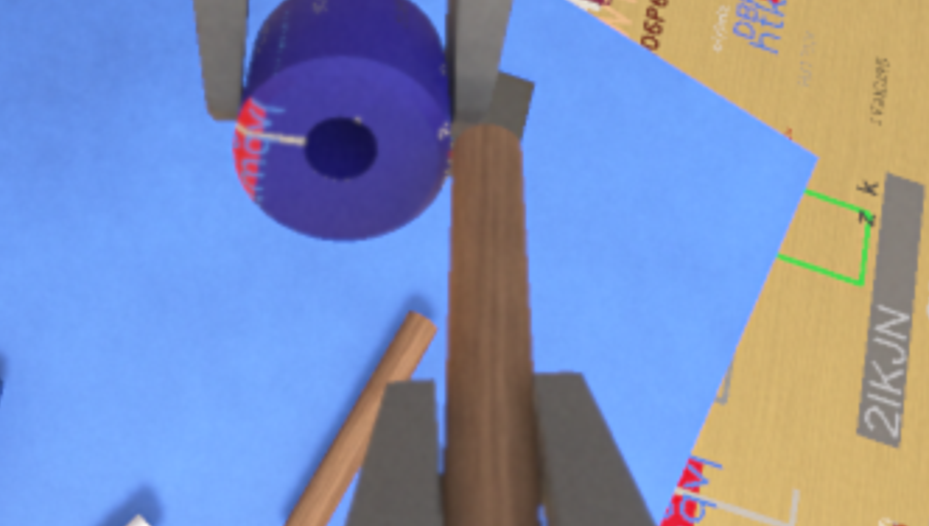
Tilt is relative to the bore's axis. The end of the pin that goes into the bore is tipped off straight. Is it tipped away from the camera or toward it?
toward
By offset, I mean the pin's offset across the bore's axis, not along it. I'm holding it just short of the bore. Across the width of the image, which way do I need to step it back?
To the left.
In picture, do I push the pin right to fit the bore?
No
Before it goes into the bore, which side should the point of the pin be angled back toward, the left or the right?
It should be angled back toward the left.
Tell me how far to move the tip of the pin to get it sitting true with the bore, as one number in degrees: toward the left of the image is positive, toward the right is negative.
3°
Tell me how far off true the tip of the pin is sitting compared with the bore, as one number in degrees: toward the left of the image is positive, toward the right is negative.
-3°
